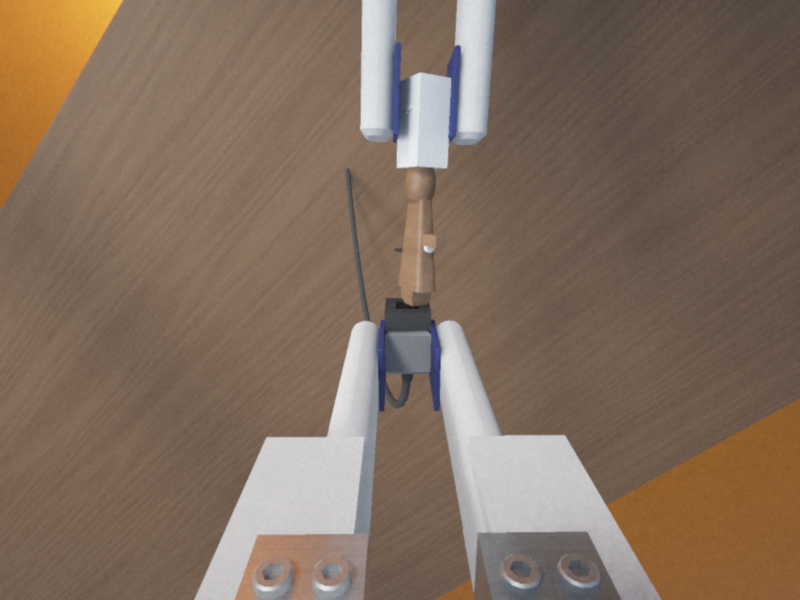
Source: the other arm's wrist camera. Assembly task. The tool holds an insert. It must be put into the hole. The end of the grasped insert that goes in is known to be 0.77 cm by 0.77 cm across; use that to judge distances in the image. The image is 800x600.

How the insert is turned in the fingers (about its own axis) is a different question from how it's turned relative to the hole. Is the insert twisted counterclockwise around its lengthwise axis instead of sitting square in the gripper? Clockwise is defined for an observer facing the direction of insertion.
Yes
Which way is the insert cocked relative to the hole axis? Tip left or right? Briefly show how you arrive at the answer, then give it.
Tip at [415, 303]
50 mm back along its center line: [421, 156]
If it were straight, that would be at [417, 156]
The difference has a component of 5.2 px right
At about 3.09 px/mm, that's 5.2 / 3.09 = 1.7 mm
Its tail end leans asin(1.7 / 50) = 2° that way, so its tip points left
So: Left
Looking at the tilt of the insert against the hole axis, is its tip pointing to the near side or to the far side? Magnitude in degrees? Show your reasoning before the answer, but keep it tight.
If it were straight, the insert would be seen about 70° from end-on
It's seen about 77° from end-on
Its tail end leans 77 - 70 = 7° to the far side, so its tip points to the near side
So: Near side, 7 degrees
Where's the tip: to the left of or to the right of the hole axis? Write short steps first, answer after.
Tip at [415, 303], hole at [407, 305]
Gap along the axis ≈ 0.6 mm
Pushed straight in, it lands at [415, 305]
Its miss has a component of 8.3 px right
Scale that way ≈ 2.82 px/mm
Offset = 8.3 / 2.82 = 2.9 mm
So: Right
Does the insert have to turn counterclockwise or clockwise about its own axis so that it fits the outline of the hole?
Clockwise
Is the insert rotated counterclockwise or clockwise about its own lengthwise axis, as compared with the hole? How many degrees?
Counterclockwise, 28 degrees
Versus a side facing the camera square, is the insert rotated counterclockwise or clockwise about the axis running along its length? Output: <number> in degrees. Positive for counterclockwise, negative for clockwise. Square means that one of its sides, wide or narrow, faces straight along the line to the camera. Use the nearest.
31
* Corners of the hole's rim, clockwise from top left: [395, 301], [418, 301], [419, 309], [395, 309]
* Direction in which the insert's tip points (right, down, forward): [-0.03, 0.98, 0.22]
